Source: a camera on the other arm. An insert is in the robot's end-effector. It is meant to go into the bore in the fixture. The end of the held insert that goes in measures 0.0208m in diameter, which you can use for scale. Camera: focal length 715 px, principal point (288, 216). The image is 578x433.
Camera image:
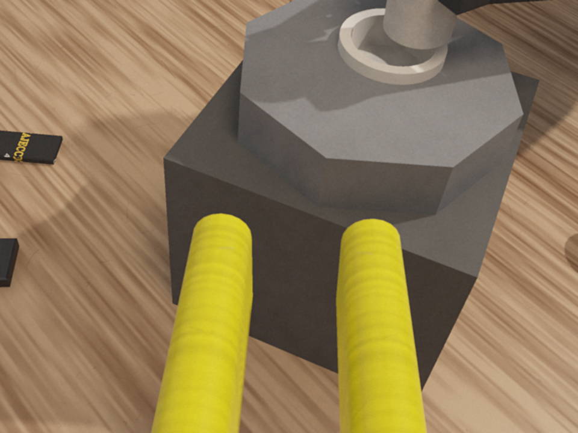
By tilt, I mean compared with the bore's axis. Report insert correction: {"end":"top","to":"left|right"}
{"end":"top","to":"right"}

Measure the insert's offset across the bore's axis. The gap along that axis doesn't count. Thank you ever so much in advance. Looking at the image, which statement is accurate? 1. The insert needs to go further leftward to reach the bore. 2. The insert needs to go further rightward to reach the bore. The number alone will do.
1

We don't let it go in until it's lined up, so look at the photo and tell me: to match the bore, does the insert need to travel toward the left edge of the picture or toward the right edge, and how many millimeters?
Toward the left edge, 6 mm

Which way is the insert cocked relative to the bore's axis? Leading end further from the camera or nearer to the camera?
Further

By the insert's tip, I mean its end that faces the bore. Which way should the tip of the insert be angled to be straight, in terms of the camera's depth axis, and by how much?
Toward the camera, 2.3°

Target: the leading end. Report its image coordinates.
(417, 27)

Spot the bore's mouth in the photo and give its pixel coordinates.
(393, 39)

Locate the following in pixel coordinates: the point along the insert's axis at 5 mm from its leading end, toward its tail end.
(420, 13)

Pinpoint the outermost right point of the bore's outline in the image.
(436, 49)

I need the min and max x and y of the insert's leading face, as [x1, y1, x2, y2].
[383, 6, 451, 49]

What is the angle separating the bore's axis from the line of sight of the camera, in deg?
56.1°

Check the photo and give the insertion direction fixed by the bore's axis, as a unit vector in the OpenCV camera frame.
[-0.09, 0.65, 0.75]

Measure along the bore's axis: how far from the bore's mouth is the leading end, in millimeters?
5 mm

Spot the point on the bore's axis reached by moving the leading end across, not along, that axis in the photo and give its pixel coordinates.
(397, 25)

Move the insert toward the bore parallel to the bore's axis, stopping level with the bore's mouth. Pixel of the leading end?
(413, 41)

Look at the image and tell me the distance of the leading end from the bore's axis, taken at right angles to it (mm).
6 mm
